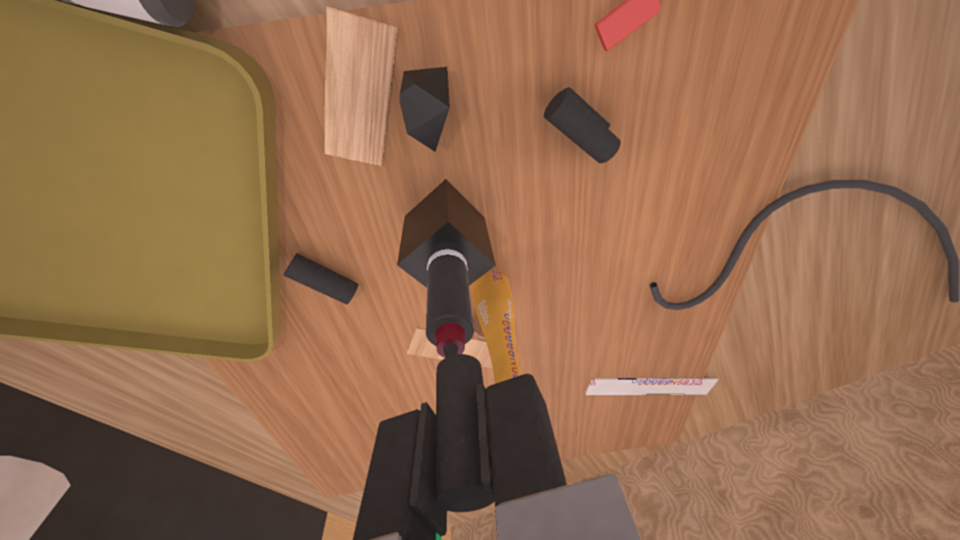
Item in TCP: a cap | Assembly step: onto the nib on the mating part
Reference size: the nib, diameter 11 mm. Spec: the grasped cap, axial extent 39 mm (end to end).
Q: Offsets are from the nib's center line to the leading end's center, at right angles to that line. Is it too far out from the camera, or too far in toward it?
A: Too far in toward the camera, 1.0 mm.

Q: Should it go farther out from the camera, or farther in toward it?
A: Farther out from the camera, 1.0 mm.

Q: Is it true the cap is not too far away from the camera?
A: Yes

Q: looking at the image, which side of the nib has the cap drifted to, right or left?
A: right

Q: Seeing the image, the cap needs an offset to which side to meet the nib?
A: The left

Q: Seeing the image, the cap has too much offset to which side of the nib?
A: The right
